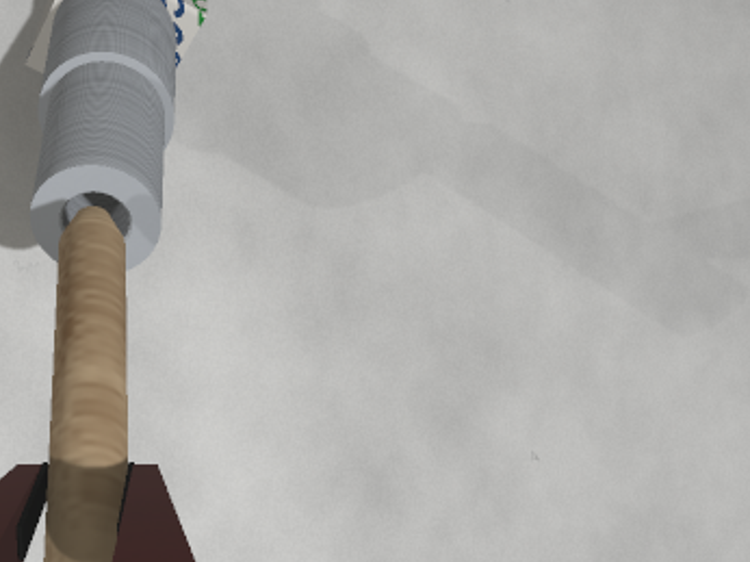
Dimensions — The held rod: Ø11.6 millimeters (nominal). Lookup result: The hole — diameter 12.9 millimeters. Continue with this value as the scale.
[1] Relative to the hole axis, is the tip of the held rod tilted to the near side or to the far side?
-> near side

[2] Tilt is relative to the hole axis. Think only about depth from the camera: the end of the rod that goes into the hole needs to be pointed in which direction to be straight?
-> Away from the camera

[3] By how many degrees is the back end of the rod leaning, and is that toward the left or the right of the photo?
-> 3°, toward the right.

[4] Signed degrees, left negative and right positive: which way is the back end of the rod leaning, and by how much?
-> +3°

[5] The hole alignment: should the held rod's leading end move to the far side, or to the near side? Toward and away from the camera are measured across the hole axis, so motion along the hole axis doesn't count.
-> far side

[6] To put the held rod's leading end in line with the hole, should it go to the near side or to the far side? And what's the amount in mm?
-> 7.8 mm to the far side

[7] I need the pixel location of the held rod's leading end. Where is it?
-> (92, 220)

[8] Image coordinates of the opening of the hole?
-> (95, 223)

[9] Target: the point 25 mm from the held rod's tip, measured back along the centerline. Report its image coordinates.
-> (91, 319)

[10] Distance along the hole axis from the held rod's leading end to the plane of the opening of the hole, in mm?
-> 10.2 mm

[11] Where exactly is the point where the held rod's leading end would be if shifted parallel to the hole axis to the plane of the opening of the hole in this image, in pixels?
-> (96, 187)
